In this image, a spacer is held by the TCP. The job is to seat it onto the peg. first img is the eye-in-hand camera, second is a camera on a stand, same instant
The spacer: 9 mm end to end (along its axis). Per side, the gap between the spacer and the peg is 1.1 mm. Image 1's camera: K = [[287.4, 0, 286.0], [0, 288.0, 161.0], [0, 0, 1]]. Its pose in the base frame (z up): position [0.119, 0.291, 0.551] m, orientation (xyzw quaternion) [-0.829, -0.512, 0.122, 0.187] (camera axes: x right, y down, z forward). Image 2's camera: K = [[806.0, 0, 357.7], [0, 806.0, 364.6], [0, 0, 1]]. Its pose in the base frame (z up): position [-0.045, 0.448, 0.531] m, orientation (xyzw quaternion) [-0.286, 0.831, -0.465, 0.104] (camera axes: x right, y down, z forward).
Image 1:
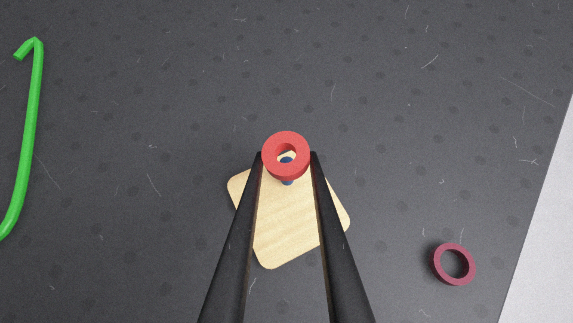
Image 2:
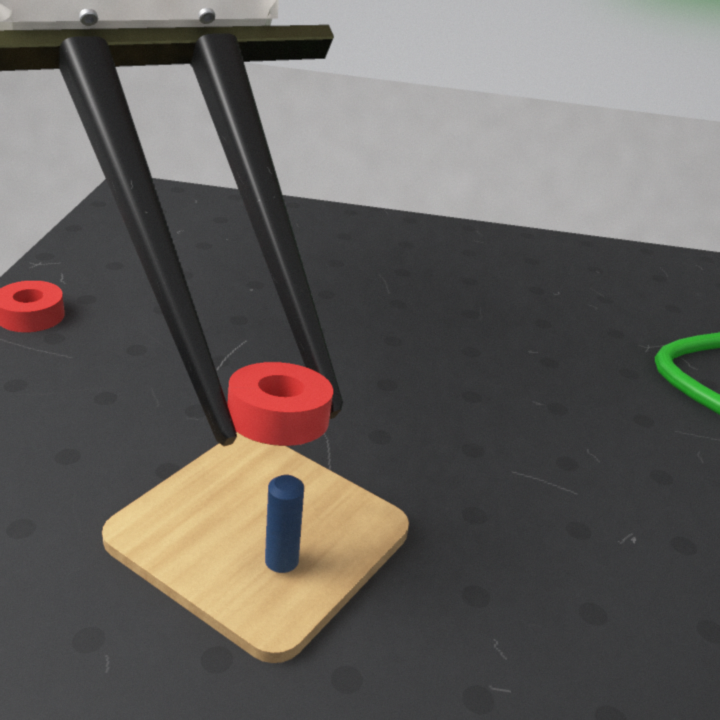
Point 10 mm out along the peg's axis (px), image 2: [288, 452]
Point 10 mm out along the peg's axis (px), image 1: [286, 154]
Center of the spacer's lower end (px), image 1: [287, 159]
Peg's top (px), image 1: [286, 161]
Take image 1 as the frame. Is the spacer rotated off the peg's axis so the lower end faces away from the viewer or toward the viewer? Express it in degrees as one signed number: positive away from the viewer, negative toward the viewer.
5
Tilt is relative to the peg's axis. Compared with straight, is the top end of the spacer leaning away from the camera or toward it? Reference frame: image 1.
Toward
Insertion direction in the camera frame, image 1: [0.01, 0.44, 0.90]
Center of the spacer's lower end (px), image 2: [278, 419]
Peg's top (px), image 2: [286, 482]
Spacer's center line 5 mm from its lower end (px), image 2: [279, 401]
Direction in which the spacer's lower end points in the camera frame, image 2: [-0.13, 0.89, 0.43]
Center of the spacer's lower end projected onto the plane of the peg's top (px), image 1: [287, 171]
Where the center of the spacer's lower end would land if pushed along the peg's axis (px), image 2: [275, 468]
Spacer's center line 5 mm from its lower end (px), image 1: [286, 156]
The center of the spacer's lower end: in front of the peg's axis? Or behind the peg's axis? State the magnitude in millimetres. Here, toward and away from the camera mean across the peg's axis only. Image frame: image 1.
In front, 6.2 mm
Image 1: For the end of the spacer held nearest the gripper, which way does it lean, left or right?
left
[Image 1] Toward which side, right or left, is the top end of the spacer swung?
left
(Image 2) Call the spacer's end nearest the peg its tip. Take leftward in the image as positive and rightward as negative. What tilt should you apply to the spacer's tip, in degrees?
-3°
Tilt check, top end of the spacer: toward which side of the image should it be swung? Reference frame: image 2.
Left
